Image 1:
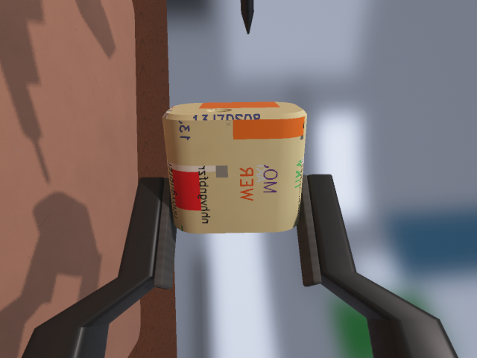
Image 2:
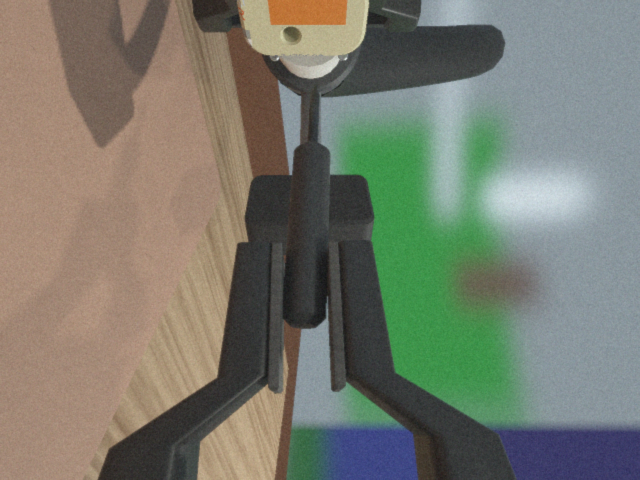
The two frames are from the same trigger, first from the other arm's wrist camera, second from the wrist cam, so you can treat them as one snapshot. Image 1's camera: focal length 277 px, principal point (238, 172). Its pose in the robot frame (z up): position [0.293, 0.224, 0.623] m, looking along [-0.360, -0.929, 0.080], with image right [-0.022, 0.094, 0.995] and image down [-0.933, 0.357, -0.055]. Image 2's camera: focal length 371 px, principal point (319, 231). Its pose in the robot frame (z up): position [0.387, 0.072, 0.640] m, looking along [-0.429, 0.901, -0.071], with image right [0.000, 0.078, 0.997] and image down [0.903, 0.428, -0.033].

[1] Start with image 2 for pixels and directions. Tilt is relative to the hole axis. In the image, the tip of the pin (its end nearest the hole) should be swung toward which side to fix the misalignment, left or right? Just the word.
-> left
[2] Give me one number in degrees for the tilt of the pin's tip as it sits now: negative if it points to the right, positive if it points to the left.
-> -2°
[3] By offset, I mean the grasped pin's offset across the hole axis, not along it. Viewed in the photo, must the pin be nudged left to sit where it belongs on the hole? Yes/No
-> Yes
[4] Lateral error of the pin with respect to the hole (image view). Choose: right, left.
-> Right
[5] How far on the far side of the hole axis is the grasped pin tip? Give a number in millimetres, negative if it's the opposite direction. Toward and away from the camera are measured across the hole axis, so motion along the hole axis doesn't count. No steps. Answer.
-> +2.8
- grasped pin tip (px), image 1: (248, 34)
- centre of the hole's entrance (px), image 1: (219, 110)
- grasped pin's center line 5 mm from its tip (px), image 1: (247, 9)
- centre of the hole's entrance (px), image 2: (291, 35)
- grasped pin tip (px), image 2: (315, 85)
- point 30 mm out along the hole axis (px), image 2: (288, 108)
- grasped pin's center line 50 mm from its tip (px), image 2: (307, 237)
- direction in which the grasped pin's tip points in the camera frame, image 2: [0.03, -0.91, 0.41]
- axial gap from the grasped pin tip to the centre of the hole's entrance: 17.7 mm
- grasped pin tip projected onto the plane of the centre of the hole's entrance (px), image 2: (315, 44)
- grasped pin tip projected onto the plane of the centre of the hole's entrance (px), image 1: (248, 111)
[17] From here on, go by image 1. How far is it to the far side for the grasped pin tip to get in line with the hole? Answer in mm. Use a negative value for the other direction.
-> +3.2
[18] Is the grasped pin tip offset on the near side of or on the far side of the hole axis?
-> near side
